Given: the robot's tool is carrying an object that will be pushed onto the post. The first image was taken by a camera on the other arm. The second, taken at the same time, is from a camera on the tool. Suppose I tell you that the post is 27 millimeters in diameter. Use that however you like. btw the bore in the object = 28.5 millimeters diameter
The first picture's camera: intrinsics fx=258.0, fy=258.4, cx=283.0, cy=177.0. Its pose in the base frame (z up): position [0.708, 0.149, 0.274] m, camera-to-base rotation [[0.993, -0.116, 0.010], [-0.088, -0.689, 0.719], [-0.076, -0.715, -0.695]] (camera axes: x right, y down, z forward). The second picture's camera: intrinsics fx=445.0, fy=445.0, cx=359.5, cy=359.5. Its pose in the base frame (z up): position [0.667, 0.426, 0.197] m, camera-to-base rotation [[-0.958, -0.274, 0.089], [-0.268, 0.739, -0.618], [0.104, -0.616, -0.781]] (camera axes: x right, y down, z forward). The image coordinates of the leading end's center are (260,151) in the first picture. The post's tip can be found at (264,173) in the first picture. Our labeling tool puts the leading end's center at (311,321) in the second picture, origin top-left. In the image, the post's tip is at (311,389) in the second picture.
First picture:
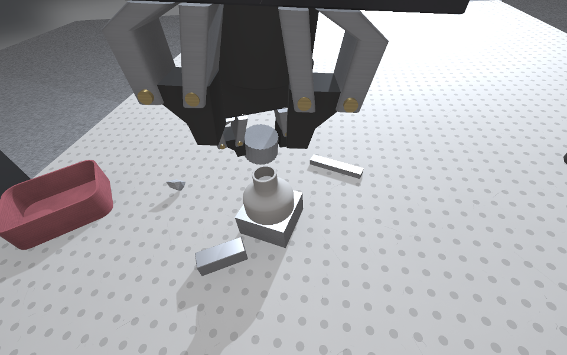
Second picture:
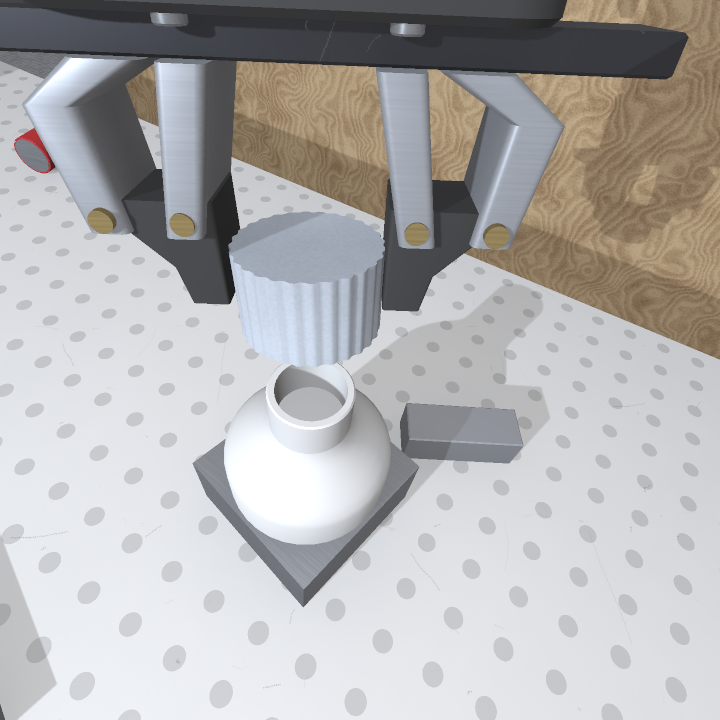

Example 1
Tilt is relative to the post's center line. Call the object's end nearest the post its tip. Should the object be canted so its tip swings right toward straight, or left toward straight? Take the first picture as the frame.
Right

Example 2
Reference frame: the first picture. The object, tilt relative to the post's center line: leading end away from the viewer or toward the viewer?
away

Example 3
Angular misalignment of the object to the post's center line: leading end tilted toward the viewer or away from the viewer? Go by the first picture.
away

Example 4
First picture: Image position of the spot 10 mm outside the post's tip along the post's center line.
(262,166)

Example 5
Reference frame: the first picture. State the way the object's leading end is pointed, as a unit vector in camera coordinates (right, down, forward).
[-0.05, 0.60, 0.79]

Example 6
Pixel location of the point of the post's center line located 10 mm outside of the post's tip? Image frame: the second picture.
(312,369)

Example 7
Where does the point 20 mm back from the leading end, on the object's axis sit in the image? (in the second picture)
(308,247)

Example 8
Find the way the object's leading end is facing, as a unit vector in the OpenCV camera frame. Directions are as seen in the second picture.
[-0.03, 0.75, 0.66]

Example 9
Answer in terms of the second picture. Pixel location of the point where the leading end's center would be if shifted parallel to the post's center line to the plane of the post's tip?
(310,388)

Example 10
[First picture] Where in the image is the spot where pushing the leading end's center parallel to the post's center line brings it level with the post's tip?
(264,173)

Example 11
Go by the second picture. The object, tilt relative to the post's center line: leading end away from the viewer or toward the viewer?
toward

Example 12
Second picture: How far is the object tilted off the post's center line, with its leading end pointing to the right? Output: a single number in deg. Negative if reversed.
3.4

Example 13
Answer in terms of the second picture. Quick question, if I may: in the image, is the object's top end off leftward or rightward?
It is off 3.4° leftward.
